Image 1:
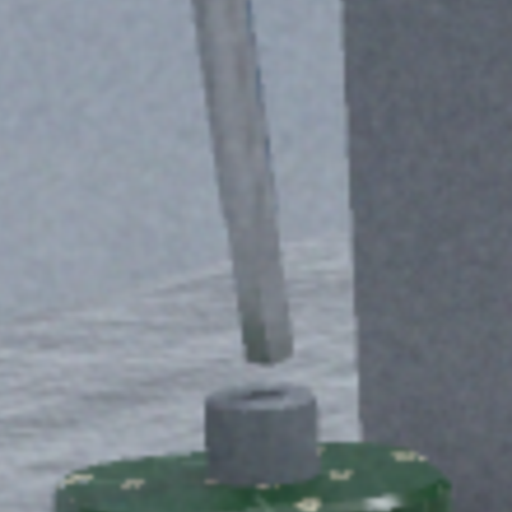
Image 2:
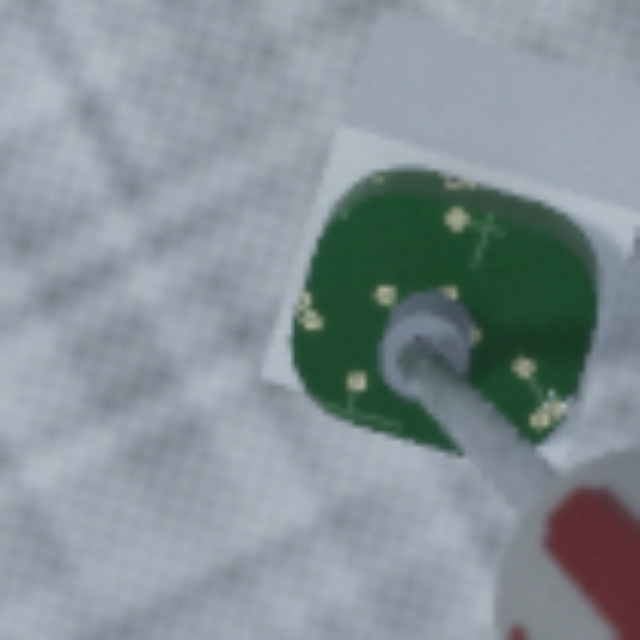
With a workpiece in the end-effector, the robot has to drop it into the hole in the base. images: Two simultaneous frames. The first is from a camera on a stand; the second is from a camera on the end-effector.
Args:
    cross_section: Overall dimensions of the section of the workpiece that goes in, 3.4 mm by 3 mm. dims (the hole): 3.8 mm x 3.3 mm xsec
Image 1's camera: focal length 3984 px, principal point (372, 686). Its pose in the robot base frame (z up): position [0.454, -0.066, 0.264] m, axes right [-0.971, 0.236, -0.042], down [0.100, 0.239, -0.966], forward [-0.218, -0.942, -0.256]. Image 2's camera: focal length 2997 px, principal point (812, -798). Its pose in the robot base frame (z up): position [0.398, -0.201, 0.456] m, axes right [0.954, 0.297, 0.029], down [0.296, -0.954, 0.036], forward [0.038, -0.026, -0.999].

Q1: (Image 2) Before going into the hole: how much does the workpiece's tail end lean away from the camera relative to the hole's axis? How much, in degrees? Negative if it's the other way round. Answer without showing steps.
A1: -18
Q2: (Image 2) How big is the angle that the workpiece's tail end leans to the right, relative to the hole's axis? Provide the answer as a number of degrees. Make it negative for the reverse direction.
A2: +9
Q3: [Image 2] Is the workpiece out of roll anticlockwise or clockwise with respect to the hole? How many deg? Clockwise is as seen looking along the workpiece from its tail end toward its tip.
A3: Can't tell exactly from this view: probably between 8 degrees clockwise and 25 degrees anticlockwise. A closer look or another angle would help.
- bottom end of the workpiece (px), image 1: (269, 354)
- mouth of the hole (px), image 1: (260, 393)
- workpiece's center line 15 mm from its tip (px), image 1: (239, 137)
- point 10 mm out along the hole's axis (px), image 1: (252, 233)
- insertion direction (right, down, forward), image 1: [0.04, 0.97, 0.26]
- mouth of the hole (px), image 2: (423, 359)
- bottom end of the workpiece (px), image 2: (416, 361)
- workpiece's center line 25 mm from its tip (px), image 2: (462, 411)
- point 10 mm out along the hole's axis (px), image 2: (410, 414)
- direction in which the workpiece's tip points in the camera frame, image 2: [-0.26, 0.22, 0.94]
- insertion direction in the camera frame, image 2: [-0.03, -0.04, 1.00]
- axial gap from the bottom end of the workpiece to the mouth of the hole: 2.5 mm
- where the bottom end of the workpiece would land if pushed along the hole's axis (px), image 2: (419, 347)
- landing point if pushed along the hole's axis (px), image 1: (271, 395)
